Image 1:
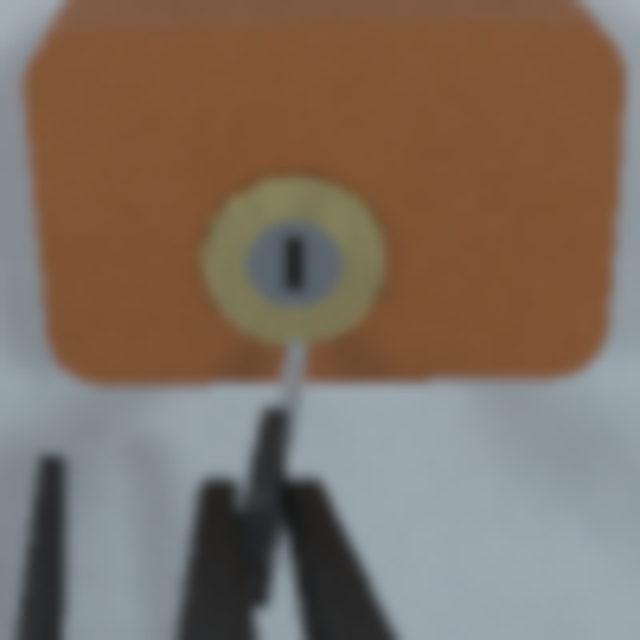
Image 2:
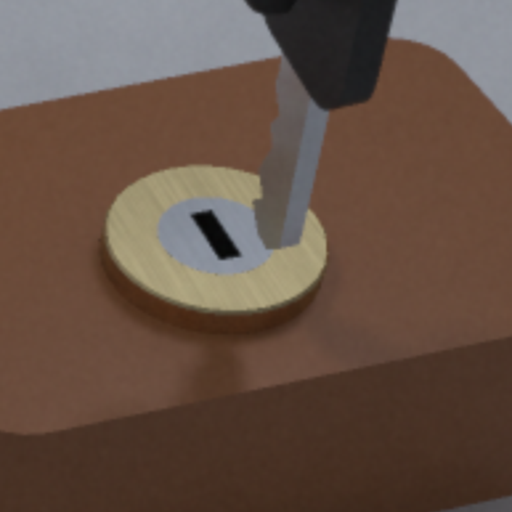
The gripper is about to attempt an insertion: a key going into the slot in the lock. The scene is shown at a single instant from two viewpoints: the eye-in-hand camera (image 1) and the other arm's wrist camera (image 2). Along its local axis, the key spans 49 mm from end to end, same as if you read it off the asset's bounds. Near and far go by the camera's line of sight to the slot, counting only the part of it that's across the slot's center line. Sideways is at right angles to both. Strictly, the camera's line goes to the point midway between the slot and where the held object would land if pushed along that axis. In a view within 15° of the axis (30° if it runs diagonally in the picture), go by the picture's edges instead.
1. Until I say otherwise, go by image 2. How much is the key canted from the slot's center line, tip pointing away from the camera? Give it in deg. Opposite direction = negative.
6
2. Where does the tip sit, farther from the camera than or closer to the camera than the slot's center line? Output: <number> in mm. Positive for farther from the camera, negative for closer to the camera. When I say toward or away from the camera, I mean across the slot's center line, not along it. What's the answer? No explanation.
-8.7
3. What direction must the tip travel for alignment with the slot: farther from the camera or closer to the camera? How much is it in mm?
Farther, 8.7 mm
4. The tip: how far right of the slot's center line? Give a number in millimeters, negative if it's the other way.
6.5
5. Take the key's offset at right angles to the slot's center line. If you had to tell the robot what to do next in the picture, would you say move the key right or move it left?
I'd say move it left.
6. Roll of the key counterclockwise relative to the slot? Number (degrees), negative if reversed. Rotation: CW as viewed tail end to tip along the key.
-4
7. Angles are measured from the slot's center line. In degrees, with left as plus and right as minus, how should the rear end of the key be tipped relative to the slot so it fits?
-4°
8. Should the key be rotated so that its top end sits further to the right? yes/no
yes
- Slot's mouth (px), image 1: [294, 264]
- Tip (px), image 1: [297, 356]
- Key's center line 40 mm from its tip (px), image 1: [264, 515]
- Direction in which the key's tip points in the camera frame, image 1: [0.20, -0.48, 0.86]
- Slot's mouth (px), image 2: [215, 235]
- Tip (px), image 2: [271, 238]
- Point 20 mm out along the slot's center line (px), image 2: [249, 110]
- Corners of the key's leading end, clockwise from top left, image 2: [257, 233], [277, 229], [286, 244], [265, 248]
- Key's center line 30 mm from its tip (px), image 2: [310, 43]
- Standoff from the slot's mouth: 9.0 mm
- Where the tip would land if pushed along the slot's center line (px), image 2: [255, 292]
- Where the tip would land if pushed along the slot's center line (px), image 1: [297, 329]
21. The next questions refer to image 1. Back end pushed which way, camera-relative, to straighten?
Toward the camera.
